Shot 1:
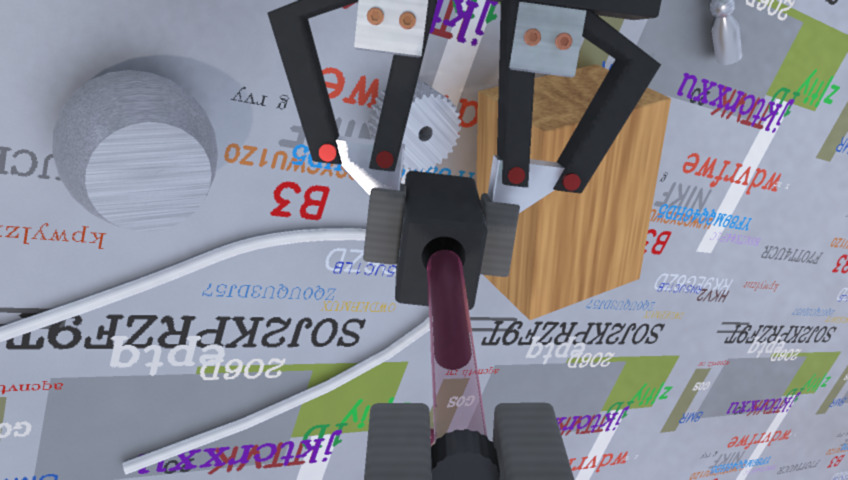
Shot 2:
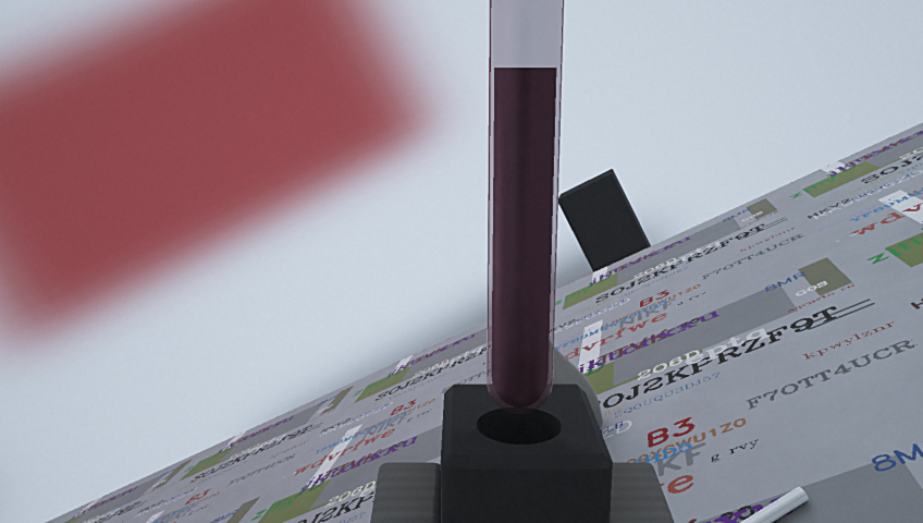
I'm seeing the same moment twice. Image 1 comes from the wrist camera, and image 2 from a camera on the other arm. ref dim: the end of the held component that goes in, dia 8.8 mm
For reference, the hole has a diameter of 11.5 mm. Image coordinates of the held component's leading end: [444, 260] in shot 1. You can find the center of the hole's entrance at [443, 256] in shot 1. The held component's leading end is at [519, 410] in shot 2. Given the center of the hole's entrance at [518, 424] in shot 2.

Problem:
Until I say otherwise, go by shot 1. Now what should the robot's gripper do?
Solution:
It's lined up and straight, so push it straight in.
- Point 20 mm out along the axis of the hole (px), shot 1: [447, 292]
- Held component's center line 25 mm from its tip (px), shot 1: [448, 306]
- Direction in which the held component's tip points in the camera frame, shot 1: [-0.01, -0.39, 0.92]
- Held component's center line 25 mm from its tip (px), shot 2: [522, 227]
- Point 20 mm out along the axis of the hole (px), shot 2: [521, 281]
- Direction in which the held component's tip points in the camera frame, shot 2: [0.00, 0.97, 0.23]
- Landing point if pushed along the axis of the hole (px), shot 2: [518, 424]
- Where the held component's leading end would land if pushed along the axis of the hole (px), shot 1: [443, 256]
